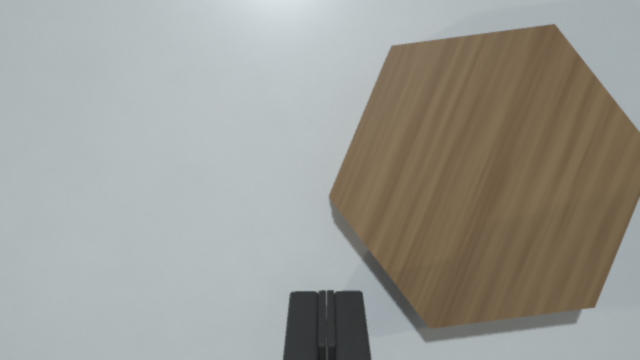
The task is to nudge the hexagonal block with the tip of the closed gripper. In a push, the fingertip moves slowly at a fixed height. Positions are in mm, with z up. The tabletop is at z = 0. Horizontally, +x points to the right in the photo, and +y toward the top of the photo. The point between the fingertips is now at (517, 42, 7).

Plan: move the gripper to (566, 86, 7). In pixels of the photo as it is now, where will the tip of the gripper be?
(495, 166)

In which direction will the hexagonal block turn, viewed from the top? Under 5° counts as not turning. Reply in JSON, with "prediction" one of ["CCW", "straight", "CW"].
{"prediction": "straight"}

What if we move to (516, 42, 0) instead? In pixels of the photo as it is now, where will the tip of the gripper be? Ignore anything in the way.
(320, 314)

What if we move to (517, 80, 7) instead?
(326, 187)
